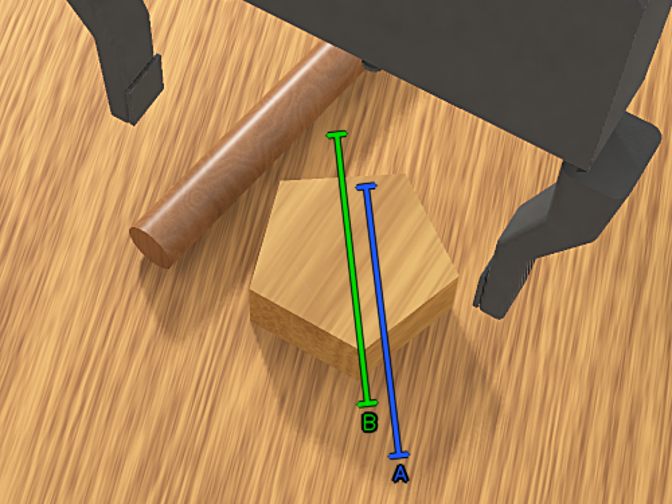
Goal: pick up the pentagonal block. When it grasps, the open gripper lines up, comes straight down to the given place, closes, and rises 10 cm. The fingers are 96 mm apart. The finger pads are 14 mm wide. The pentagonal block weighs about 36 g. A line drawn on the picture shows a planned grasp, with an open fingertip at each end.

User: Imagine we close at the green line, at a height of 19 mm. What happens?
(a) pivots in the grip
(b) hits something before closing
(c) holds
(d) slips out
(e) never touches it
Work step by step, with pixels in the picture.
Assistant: Open fingertips: (336, 134) and (367, 403)
Way in: clear.
The fingers overlap it by 3 mm from their tips.
Width at the pads: 61 mm
Once gripped, the pads press on it head-on.
Weight: about 36 g
Center of mass: (349, 269), 2 mm horizontally from the middle of where it's gripped
The pads can hold that.
Answer: c
